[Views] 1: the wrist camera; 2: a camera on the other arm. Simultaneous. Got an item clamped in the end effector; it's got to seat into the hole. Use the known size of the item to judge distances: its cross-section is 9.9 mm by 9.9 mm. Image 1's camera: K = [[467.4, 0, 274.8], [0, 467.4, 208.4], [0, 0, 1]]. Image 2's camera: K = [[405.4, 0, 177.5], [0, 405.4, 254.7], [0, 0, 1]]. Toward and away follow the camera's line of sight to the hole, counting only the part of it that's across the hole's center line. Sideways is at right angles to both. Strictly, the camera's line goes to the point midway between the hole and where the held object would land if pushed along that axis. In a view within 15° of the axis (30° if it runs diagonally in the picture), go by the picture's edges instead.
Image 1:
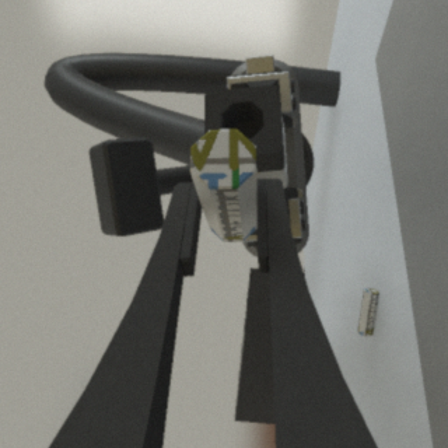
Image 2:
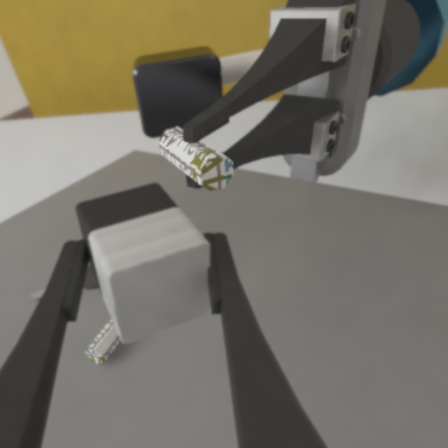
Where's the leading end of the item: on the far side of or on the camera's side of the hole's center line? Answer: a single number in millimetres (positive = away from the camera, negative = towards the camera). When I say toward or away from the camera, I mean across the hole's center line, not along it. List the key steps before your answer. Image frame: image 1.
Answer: Image 1: leading end at (233, 219), hole at (242, 120)
Image 2: leading end at (217, 173), hole at (124, 228)
Let g be the gap along the axis, d the offset away from image 1's camera, and s the offset to the right in image 1
s ≈ -10.0 mm
In image 1 it looks -19.2 mm out along the axis: 0.52 g + 0.85 d + 0.07 s = -19.2
In image 2 it looks 28.6 mm across the axis (right is positive): -0.82 d - 0.57 s = 28.6
Solving: g = 10.1 mm, d = -27.9 mm
=> -27.9
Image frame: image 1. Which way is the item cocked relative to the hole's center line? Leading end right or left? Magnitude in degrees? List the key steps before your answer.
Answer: Leading end at (233, 219)
30 mm back along its center line: (223, 158)
If it were straight, that would be at (200, 159)
The difference has a component of 22.1 px right
At about 6.64 px/mm, that's 22.1 / 6.64 = 3.3 mm
Its rear end leans asin(3.3 / 30) = 6° that way, so its leading end points left
=> 6° left
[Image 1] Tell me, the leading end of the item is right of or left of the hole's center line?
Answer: Left
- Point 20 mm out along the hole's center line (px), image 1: (228, 73)
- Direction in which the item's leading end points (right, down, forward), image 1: [-0.03, 0.33, 0.94]
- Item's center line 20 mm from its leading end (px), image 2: (186, 152)
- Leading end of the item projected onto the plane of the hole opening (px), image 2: (236, 191)
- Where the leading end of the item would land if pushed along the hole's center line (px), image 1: (240, 233)
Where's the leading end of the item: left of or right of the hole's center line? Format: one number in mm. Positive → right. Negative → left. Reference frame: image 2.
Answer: +26.1
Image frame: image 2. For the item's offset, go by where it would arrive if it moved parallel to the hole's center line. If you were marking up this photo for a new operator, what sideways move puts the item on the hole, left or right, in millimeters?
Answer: Left, 26.1 mm
